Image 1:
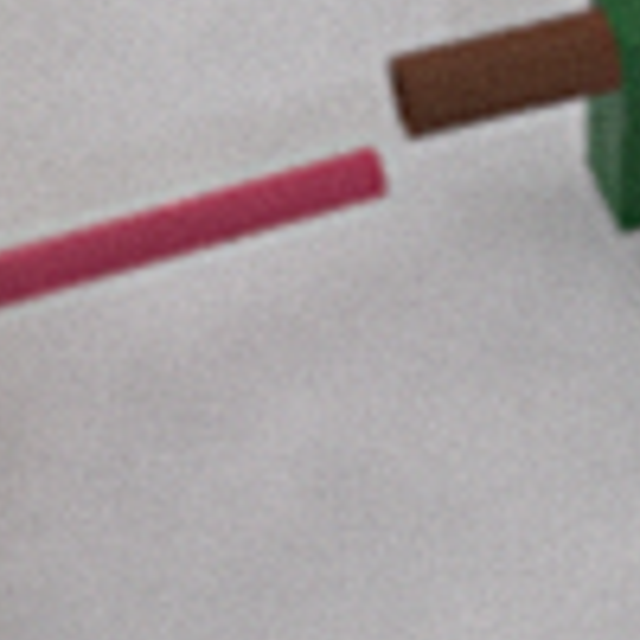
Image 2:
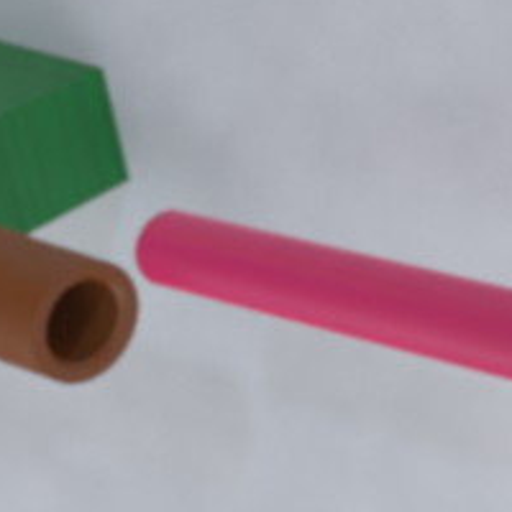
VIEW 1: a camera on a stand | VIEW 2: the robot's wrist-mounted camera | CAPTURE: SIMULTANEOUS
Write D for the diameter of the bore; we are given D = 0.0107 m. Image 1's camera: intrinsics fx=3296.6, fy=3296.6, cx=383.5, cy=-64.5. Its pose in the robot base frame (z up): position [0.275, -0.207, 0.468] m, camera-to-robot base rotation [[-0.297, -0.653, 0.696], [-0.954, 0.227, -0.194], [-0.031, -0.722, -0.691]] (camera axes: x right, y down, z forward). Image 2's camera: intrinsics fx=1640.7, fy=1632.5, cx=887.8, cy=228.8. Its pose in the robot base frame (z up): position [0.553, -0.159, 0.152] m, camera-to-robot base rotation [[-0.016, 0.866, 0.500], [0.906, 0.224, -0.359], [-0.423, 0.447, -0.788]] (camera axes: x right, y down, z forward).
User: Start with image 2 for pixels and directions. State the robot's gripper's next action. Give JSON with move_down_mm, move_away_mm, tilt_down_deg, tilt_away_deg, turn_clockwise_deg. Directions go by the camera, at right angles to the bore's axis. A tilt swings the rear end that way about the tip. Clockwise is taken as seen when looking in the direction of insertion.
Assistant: {"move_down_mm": 11.7, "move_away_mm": -0.4, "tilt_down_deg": 2, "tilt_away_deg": 8, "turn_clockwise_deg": 0}
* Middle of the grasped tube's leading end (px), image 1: x=376, y=171
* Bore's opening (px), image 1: x=400, y=98
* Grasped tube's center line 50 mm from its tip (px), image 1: x=112, y=247
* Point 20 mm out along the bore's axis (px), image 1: x=292, y=124
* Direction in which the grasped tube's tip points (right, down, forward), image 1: [0.91, -0.24, 0.33]
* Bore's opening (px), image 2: x=87, y=322
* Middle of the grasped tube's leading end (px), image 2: x=169, y=248
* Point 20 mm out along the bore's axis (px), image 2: x=211, y=365
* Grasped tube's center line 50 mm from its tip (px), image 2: x=473, y=324
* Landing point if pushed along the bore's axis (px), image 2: x=126, y=234
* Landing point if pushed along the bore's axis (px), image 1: x=415, y=162
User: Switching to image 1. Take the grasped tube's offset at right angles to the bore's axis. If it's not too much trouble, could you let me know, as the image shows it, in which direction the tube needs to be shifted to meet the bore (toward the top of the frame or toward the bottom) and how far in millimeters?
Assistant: Toward the top of the frame, 11.7 mm
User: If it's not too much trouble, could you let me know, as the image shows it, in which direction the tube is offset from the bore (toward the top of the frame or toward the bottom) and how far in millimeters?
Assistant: Toward the bottom of the frame, 11.7 mm
